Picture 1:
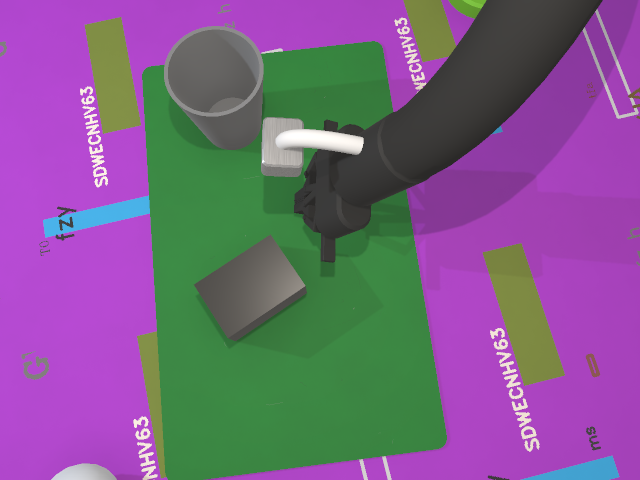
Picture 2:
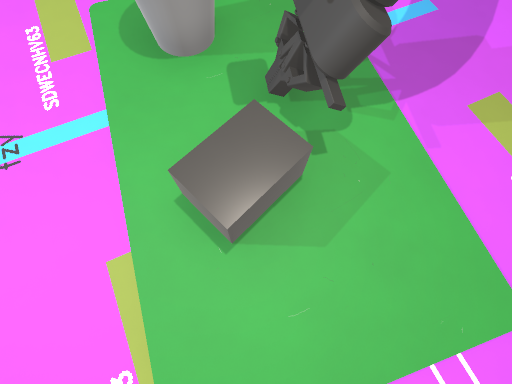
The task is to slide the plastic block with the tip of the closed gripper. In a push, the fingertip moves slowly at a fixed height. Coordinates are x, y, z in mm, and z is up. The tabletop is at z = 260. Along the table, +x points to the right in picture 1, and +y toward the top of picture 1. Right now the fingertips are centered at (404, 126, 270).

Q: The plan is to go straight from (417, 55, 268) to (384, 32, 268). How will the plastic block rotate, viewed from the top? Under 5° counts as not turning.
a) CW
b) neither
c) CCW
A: a
